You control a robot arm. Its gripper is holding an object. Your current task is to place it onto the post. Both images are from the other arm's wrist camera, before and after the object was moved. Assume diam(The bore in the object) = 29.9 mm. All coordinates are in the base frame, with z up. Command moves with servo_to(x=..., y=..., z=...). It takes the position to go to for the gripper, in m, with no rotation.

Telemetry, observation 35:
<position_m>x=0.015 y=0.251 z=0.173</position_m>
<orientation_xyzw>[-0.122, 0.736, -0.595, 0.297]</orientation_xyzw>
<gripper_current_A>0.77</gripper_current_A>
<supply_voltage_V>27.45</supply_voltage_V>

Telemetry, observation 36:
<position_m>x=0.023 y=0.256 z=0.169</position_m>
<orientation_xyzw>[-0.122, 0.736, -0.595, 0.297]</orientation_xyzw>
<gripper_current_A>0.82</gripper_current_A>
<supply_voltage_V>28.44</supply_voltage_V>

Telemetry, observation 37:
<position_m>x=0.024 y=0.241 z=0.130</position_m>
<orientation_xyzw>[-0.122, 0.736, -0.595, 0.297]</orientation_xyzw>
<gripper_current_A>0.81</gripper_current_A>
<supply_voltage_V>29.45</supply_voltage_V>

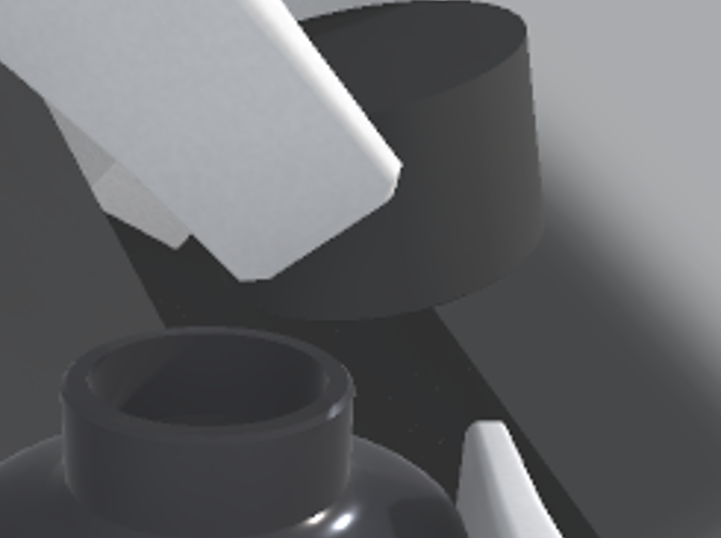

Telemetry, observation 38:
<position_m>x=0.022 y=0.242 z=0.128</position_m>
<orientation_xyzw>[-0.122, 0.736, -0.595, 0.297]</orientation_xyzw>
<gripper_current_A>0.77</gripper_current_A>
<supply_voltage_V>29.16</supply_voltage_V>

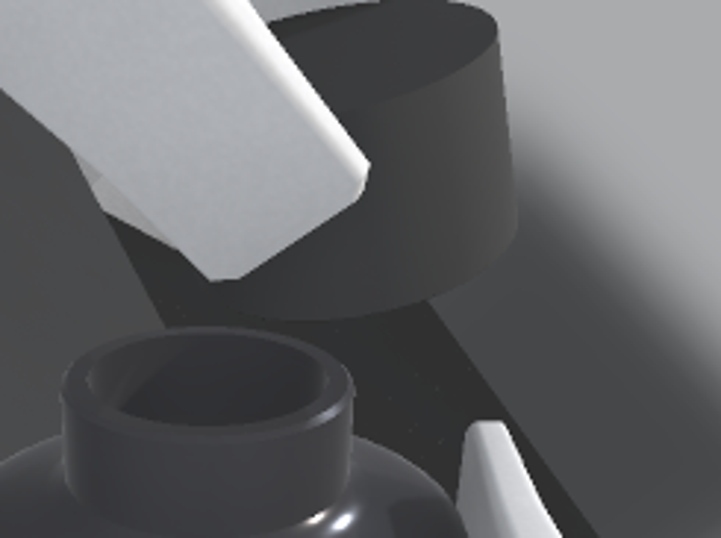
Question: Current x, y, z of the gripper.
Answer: x=0.022 y=0.242 z=0.128
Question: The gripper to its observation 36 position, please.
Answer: servo_to(x=0.023, y=0.256, z=0.169)
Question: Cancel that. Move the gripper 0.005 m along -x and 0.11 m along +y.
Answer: servo_to(x=0.017, y=0.352, z=0.128)
